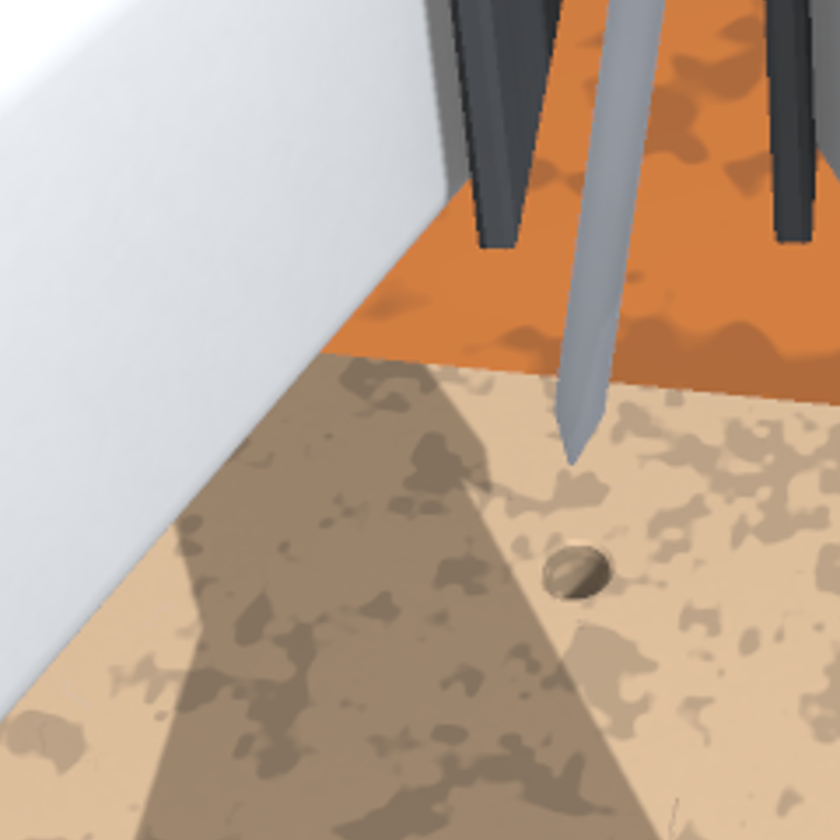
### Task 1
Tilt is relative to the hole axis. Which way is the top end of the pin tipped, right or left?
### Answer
It's tipped right.
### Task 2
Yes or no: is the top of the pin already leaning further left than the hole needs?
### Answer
no
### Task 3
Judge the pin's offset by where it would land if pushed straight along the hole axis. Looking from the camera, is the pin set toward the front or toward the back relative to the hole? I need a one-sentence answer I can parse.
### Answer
It is set toward the front.
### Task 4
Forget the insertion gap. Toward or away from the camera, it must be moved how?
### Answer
Away from the camera
